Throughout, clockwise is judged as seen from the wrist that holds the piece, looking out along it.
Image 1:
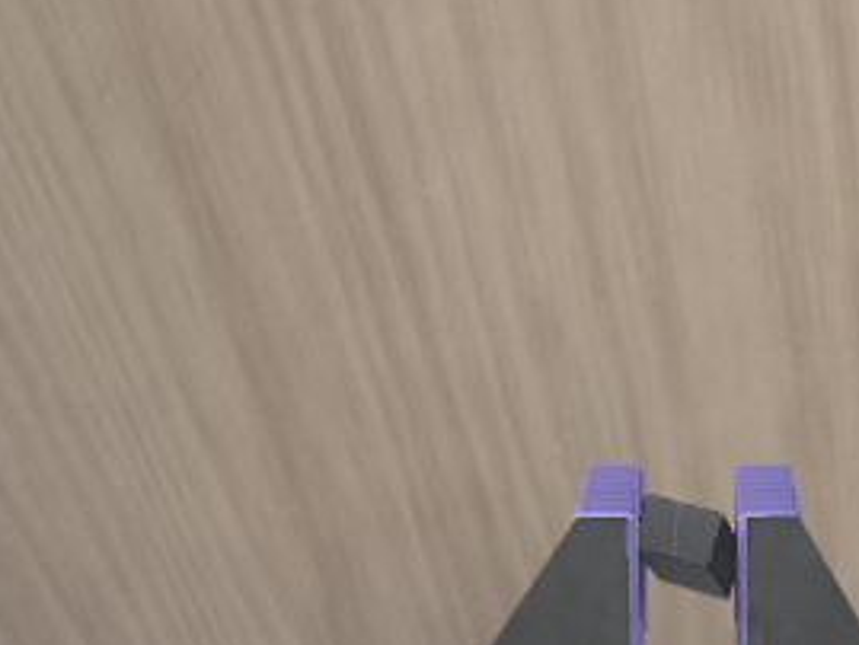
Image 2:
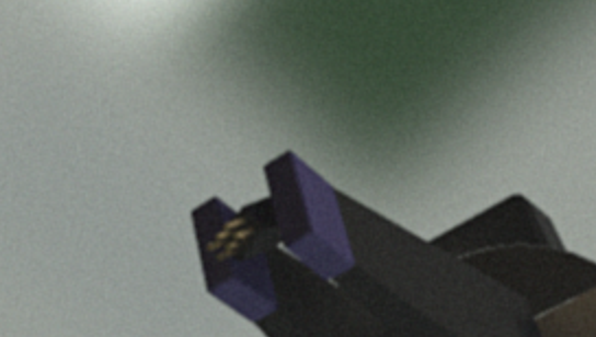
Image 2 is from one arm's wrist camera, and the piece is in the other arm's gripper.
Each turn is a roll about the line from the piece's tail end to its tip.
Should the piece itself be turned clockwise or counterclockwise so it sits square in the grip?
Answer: Counterclockwise
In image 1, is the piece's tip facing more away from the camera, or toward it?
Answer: Away
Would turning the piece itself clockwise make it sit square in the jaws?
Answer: No
